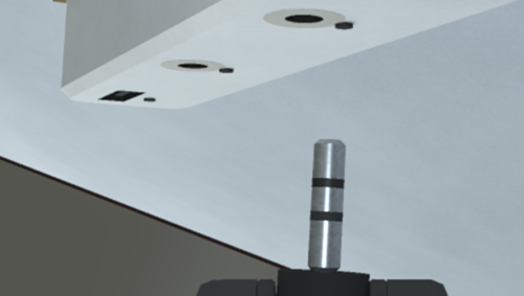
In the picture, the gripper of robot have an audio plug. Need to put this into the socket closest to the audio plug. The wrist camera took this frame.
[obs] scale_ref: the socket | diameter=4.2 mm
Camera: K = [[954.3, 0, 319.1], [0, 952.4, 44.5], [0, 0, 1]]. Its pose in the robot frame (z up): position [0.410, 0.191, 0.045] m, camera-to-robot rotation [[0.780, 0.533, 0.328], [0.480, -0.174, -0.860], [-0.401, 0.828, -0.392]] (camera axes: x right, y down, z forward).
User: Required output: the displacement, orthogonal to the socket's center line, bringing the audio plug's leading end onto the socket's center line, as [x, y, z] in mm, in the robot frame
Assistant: [-4.3, 2.7, 2.1]
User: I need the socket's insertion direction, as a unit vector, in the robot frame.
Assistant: [-0.45, 0.00, -0.89]
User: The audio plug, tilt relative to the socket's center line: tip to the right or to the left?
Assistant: Right
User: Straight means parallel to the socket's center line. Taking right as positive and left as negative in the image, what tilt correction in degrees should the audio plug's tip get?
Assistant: -2°
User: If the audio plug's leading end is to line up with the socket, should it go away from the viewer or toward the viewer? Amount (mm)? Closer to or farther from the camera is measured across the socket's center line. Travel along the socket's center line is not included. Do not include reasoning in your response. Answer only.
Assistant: Toward, 4.7 mm
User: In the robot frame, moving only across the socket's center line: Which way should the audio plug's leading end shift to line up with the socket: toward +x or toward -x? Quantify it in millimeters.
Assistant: -x, 4.3 mm
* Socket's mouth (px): (304, 18)
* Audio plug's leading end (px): (330, 140)
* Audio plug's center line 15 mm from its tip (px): (323, 281)
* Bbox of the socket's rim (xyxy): [284, 14, 323, 23]
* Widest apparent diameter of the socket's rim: 39 px
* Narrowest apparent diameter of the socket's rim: 9 px
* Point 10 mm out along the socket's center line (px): (302, 111)
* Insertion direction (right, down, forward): [0.01, -0.98, 0.20]
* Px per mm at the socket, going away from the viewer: 2.2
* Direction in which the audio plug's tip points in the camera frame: [0.05, -0.98, 0.19]
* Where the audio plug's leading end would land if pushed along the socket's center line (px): (331, 28)
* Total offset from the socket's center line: 5.5 mm
